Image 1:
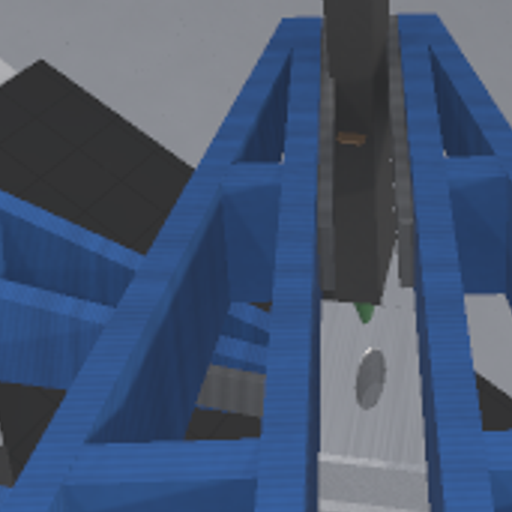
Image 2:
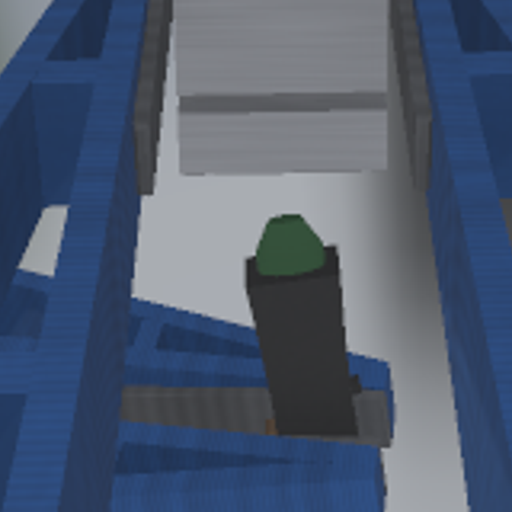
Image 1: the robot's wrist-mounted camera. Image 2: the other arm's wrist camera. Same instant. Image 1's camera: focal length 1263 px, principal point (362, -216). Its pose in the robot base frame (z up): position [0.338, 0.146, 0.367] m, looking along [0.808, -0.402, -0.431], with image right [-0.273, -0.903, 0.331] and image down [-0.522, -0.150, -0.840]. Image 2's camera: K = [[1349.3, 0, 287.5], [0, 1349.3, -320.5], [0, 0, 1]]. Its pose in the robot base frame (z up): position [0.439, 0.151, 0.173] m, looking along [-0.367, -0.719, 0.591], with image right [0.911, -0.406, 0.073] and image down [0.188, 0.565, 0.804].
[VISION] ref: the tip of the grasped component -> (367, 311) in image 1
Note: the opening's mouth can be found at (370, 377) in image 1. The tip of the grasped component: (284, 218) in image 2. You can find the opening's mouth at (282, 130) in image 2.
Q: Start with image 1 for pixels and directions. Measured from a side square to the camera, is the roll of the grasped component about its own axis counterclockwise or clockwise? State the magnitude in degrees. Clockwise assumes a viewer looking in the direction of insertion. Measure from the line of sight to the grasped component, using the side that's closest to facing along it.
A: Clockwise, 12°
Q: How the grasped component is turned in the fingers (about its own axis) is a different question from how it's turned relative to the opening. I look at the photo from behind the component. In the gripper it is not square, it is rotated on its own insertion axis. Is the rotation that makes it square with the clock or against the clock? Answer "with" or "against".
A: against
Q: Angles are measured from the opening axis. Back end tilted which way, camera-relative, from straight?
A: Away from the camera.
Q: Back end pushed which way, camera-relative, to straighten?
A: Toward the camera.
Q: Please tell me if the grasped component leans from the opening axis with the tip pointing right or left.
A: Left
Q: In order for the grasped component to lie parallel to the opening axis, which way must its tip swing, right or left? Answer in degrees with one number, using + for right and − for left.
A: 2
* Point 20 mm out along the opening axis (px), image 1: (359, 219)
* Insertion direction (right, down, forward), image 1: [0.05, 0.89, 0.46]
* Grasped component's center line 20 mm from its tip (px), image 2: (314, 408)
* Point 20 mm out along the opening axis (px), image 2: (286, 330)
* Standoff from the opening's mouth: 8.7 mm
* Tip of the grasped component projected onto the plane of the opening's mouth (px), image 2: (283, 129)
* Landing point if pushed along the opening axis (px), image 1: (372, 377)
